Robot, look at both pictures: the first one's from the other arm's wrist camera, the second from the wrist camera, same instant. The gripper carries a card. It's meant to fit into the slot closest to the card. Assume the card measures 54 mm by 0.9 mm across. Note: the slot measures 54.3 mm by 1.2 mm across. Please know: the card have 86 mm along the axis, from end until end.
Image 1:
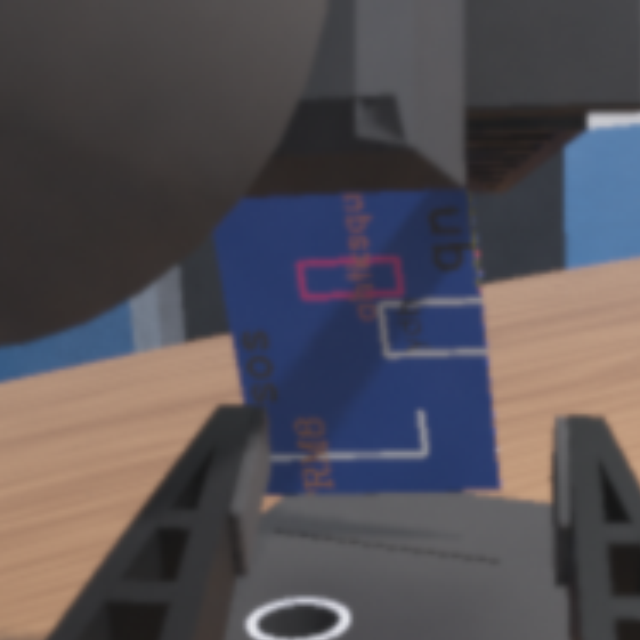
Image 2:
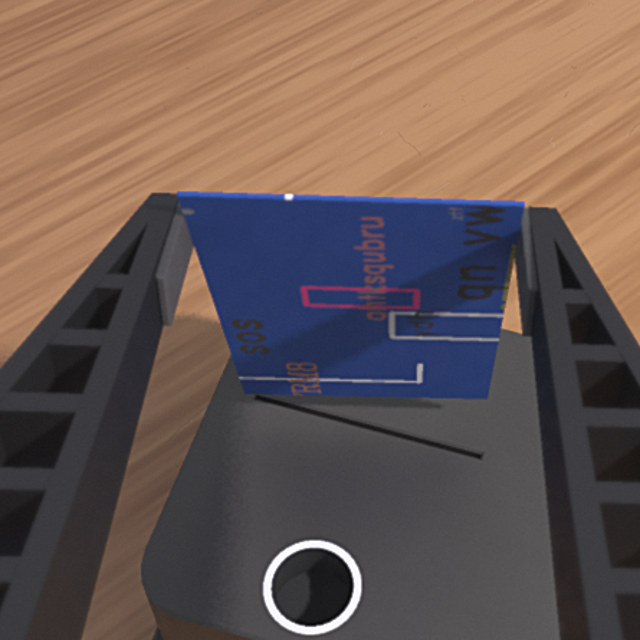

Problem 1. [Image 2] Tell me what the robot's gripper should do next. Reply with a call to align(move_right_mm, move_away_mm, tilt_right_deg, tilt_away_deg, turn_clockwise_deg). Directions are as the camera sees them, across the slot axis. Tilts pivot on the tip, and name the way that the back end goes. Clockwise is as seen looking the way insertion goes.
align(0.5, -1.1, 2, 9, 14)
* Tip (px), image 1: (379, 493)
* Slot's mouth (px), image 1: (383, 545)
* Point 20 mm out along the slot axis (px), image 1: (378, 460)
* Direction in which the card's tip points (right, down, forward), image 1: [0.07, 0.85, 0.53]
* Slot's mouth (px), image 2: (367, 425)
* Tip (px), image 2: (366, 395)
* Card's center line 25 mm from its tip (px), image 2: (363, 351)
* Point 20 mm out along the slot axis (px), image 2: (369, 381)
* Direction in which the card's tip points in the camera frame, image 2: [-0.05, 0.44, 0.90]
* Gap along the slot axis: 12.0 mm
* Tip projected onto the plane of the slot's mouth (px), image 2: (365, 421)
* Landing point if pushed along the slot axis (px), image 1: (382, 543)

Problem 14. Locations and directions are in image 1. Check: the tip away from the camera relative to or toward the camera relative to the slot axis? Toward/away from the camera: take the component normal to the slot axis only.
Away

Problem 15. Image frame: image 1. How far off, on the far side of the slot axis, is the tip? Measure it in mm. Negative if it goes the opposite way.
1.2
